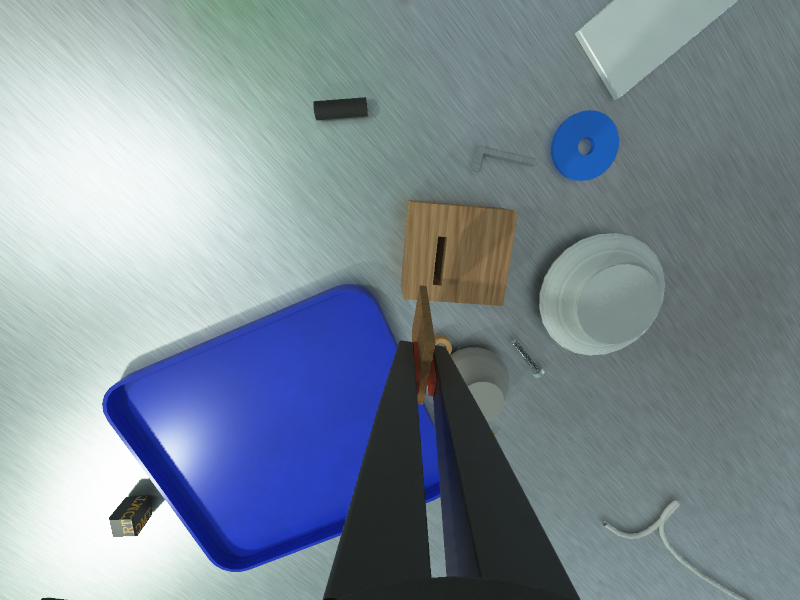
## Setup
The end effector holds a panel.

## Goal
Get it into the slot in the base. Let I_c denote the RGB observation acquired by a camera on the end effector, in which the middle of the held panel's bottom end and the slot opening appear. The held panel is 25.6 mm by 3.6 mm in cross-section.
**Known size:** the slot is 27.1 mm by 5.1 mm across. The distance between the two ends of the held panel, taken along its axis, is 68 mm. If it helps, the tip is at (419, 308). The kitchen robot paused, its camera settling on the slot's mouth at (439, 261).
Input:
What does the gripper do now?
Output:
Swing the panel's tail end 3 degrees right and 3 degrees toward the top of the picture, pivoting on its tip. Twist it 4 degrees counterclockwise, as seen from its tail end. Move the panel 12.9 mm right and 21.5 mm toward the top of the picture. Then guide it straight in.
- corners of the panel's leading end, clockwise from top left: (419, 284), (426, 285), (418, 331), (411, 330)
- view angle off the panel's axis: 20 degrees
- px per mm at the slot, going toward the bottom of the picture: 1.8
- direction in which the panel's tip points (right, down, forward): [0.02, -0.32, 0.95]
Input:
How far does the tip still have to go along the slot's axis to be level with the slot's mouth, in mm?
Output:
Unclear when looking along the axis: about 4 to 27 mm. A side view would help.
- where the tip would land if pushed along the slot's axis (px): (416, 299)
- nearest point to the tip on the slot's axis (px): (444, 267)
